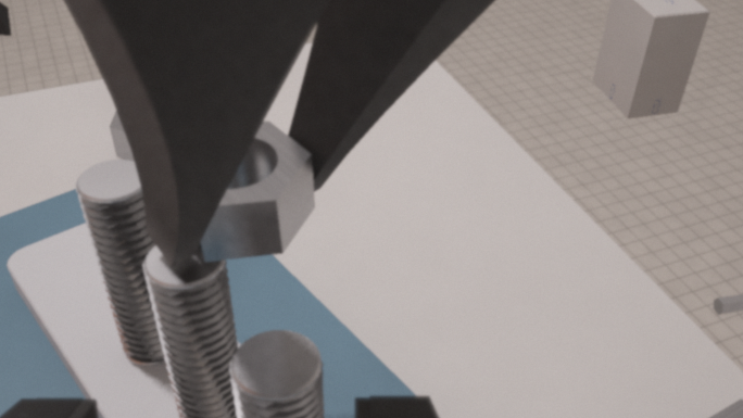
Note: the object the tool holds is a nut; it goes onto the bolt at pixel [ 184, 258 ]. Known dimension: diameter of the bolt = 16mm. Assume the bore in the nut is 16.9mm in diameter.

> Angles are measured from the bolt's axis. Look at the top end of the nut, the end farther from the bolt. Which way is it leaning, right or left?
Left

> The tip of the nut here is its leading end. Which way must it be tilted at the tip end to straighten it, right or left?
left

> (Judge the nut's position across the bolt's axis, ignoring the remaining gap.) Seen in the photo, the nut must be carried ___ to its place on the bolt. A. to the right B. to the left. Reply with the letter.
B

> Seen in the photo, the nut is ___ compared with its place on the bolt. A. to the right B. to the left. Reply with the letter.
A

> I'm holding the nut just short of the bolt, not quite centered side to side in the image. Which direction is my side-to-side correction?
Leftward.

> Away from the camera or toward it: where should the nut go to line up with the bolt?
Toward it
